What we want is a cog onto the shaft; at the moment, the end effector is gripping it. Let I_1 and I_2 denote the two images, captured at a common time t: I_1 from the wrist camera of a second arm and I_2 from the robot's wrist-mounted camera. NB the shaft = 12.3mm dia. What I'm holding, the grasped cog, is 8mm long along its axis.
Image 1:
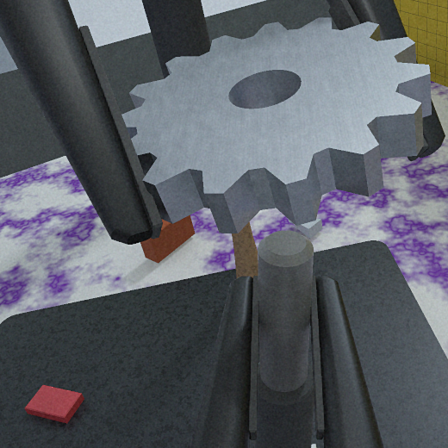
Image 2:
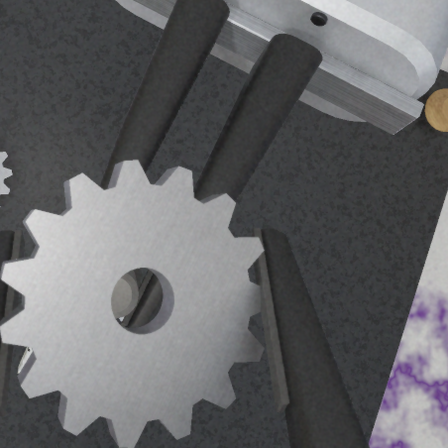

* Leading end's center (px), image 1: (274, 125)
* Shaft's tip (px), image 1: (285, 242)
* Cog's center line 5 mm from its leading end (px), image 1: (268, 101)
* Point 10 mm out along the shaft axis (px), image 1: (286, 204)
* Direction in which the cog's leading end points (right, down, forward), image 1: [0.20, 0.75, 0.64]
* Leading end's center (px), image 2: (133, 296)
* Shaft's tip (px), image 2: (114, 294)
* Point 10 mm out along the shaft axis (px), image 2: (113, 299)
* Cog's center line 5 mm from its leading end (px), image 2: (139, 299)
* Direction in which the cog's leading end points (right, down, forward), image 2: [-0.25, 0.09, 0.96]
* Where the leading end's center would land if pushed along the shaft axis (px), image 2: (131, 283)
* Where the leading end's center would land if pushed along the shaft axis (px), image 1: (274, 256)
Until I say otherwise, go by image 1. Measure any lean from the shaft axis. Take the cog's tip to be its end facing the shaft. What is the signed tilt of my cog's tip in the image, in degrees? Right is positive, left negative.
12°
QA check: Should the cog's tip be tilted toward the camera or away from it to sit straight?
The tip should be tilted 7° toward the camera.
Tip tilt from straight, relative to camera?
7° away from the camera.
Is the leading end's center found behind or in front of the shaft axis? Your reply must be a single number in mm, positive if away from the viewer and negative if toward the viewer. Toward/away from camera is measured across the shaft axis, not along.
-4.7
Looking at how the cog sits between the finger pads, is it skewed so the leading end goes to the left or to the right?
Right
